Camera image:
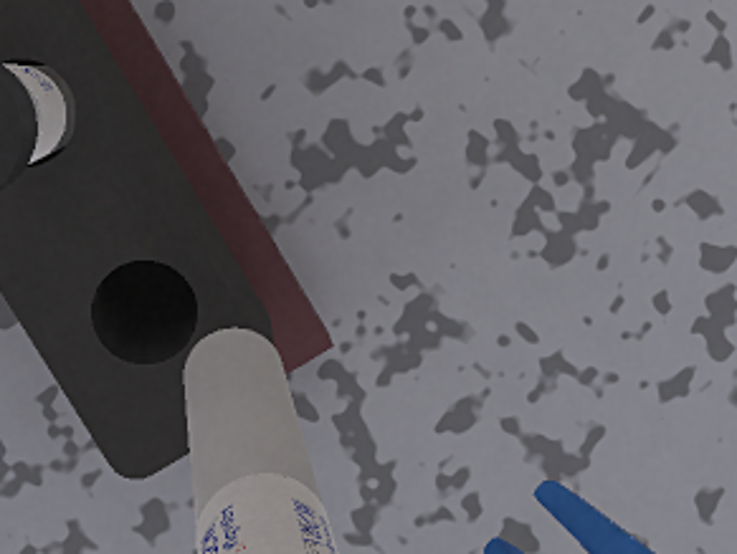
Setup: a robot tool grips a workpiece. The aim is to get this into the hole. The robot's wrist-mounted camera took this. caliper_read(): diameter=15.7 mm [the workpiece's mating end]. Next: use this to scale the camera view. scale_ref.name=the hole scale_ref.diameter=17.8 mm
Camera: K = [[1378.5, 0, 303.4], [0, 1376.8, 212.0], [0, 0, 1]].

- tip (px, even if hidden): (233, 373)
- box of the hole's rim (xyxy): [91, 260, 197, 364]
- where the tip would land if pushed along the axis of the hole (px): (233, 355)
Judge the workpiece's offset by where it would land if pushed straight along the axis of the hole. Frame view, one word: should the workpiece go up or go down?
up
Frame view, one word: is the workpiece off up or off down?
down
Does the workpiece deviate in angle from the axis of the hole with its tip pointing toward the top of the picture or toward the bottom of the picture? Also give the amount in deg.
7.0 degrees up
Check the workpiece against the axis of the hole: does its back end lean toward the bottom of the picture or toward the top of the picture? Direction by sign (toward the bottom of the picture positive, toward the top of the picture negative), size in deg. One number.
7.0
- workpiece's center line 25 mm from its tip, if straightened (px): (233, 413)
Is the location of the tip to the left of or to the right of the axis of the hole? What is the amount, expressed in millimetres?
14.7 mm right
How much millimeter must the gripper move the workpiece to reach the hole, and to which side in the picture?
14.7 mm to the left
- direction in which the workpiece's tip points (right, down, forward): [-0.11, -0.23, 0.97]
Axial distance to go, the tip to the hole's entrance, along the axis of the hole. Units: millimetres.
Hard to tell from nearly end-on: about 5 to 29 mm. A side view would help.
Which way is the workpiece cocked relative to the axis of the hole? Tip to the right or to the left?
left
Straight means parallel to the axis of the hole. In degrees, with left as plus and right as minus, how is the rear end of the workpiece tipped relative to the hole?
-3.4°
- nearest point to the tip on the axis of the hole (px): (139, 328)
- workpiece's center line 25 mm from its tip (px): (244, 433)
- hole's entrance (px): (144, 312)
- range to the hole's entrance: 23.2 cm
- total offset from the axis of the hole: 16.4 mm
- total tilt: 7.8 degrees
